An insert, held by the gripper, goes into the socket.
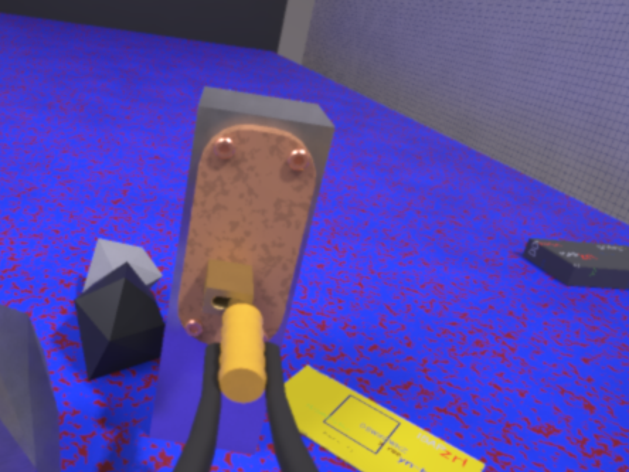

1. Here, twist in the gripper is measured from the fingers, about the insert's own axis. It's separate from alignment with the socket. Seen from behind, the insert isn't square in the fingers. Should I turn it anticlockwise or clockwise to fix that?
anticlockwise

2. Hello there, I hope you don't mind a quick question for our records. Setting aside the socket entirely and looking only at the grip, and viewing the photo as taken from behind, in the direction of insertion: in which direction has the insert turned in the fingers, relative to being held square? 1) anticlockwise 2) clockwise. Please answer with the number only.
2

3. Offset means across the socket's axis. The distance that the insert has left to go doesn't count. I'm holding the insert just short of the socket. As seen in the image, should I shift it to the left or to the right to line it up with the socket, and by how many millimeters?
To the left, 3.5 mm

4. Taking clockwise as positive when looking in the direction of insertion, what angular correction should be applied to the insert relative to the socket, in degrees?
-10°

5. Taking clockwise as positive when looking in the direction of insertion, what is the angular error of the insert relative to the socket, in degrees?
10°

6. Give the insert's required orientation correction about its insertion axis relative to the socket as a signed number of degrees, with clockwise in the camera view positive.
-10°
